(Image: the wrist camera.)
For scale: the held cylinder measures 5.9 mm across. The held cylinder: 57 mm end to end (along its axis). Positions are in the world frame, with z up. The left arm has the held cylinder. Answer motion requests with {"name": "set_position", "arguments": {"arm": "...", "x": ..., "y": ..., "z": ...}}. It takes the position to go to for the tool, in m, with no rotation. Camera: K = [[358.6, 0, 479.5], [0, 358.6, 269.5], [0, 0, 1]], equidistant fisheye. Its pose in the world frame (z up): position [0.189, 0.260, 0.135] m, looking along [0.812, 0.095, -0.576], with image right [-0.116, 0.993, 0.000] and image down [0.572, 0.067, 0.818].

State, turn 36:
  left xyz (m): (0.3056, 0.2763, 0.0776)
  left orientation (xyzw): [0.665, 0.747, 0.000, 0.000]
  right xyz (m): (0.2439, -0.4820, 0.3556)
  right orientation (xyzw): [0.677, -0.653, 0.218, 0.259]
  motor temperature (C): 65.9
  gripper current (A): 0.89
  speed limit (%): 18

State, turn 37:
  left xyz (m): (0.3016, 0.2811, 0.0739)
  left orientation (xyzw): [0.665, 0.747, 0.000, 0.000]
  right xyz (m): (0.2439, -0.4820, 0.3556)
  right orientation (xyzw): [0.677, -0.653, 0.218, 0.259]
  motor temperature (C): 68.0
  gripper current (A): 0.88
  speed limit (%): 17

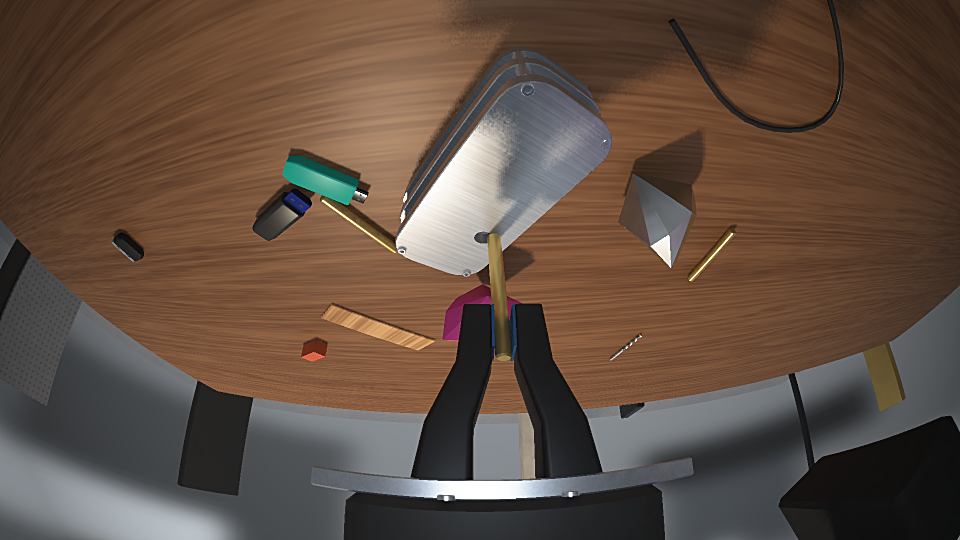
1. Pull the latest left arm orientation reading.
[0.665, 0.747, 0.000, 0.000]
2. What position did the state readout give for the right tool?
(0.2439, -0.4820, 0.3556)
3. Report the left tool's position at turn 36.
(0.3056, 0.2763, 0.0776)
